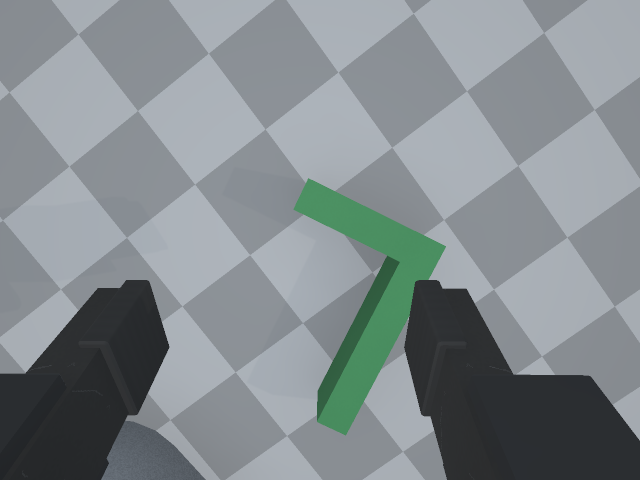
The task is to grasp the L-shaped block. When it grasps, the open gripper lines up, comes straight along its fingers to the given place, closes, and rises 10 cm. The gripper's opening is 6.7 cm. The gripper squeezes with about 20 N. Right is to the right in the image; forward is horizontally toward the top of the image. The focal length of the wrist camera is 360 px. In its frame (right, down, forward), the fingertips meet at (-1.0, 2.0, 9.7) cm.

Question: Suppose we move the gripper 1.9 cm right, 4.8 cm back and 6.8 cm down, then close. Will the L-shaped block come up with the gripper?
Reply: Yes.

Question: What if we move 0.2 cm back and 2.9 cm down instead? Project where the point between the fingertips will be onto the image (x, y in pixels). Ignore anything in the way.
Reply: (293, 294)

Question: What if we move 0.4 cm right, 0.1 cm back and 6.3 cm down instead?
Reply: (308, 274)

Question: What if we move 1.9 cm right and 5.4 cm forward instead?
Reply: (356, 107)

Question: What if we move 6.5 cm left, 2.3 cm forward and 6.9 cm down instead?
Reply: (158, 218)
